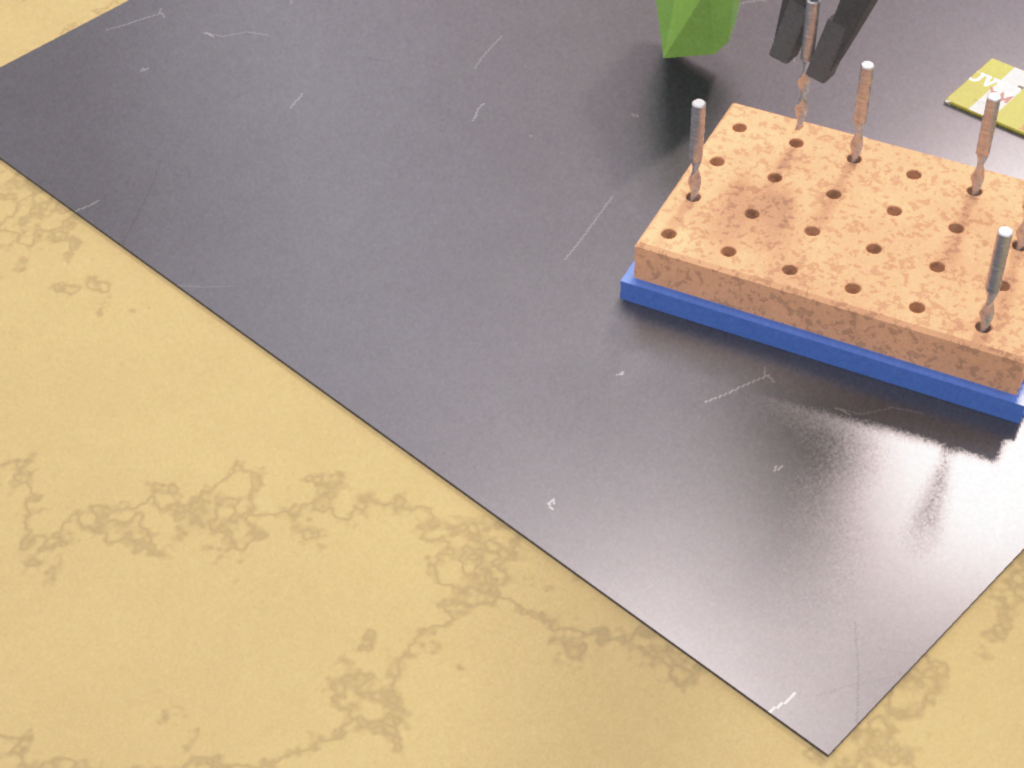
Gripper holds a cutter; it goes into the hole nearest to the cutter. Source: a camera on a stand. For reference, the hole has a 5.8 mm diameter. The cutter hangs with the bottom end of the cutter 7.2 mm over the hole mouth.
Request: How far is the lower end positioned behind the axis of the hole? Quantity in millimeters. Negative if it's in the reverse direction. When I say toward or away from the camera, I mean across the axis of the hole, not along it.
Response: 0.4

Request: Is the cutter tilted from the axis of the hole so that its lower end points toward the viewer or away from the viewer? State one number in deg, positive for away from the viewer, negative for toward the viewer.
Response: 0.1
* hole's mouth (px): x=796, y=142
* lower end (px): x=799, y=127
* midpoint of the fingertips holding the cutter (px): x=801, y=64
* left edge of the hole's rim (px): x=789, y=142
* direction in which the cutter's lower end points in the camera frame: [0.03, 0.70, 0.71]
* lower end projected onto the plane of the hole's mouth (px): x=797, y=142
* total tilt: 0.2 degrees
